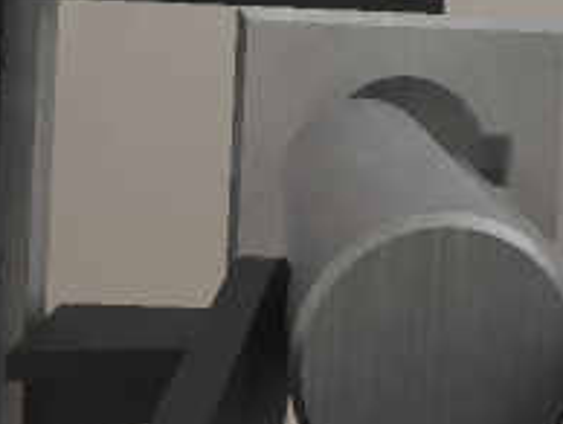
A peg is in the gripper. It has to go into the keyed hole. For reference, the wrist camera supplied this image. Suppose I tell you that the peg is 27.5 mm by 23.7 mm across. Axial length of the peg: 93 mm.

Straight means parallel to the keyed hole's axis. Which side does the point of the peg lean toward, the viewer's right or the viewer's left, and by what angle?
The viewer's left, 11°
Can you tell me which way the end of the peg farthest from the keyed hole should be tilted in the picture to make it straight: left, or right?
Left
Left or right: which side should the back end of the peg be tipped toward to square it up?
Left
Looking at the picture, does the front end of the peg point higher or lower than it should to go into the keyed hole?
higher
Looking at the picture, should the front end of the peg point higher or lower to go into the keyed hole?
lower
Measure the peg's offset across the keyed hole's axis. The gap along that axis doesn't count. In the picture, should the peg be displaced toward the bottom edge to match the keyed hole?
No
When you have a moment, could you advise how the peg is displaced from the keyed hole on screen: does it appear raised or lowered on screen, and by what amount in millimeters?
Lowered, 1.3 mm
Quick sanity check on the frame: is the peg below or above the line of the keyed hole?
Below
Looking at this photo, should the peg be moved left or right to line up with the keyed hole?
It should be moved right.
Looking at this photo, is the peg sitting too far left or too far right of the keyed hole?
It's sitting too far left.
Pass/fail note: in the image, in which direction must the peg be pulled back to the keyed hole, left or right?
Right
